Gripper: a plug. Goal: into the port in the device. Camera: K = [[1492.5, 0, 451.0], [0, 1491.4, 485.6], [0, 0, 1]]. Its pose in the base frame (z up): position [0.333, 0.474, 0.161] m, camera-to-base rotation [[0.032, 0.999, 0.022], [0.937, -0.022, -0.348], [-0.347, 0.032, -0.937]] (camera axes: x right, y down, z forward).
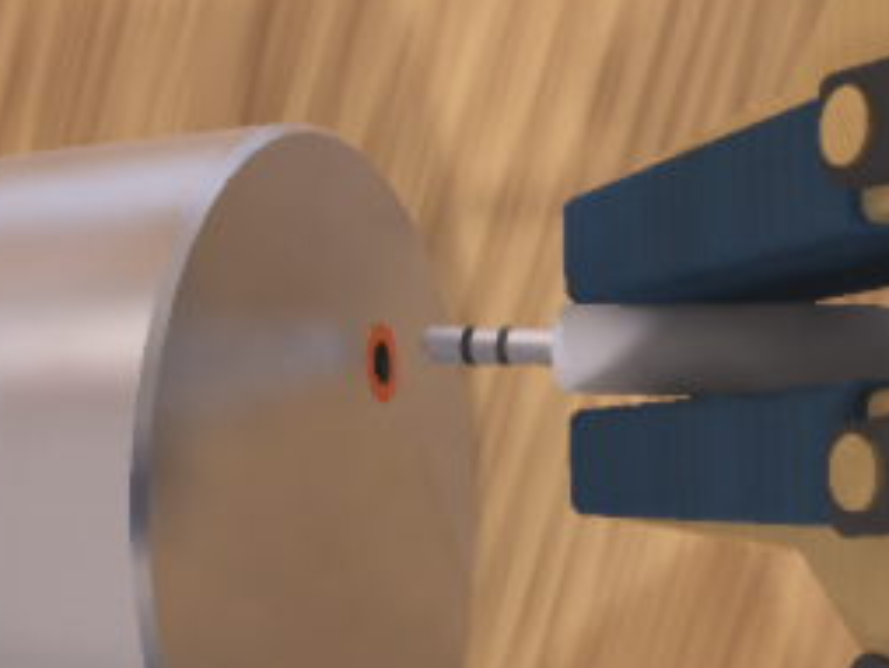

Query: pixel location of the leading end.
(427, 344)

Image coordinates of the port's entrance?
(382, 363)

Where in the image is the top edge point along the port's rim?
(380, 340)

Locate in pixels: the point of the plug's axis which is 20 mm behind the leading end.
(632, 348)

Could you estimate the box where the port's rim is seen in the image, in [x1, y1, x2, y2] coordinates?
[373, 340, 390, 385]

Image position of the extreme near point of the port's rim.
(373, 363)

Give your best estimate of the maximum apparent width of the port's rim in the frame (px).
45 px

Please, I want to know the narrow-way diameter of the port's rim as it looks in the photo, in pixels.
17 px

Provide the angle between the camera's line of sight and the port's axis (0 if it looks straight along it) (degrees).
67 deg

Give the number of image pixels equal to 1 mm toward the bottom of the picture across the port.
10.7

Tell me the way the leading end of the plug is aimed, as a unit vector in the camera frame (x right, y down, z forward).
[-0.91, -0.06, 0.41]

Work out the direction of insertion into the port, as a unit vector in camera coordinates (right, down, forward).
[-0.94, 0.02, 0.35]

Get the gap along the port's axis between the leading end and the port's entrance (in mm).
4.0 mm

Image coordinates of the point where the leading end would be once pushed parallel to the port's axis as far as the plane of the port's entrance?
(387, 347)

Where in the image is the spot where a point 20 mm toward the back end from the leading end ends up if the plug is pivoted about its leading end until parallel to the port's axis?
(636, 332)

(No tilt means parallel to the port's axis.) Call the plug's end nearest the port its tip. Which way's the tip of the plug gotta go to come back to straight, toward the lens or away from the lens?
Toward

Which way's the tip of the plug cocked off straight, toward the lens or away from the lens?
Away

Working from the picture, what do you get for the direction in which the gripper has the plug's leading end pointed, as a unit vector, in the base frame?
[-0.08, -0.99, -0.07]

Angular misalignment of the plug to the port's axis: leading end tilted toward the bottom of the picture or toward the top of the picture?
Up

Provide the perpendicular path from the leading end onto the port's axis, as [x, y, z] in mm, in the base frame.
[1.6, 0.0, 1.5]

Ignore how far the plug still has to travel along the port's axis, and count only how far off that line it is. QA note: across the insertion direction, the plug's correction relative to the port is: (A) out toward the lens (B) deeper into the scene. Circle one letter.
A

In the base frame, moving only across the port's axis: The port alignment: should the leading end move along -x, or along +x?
+x

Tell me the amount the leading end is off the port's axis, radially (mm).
2.2 mm
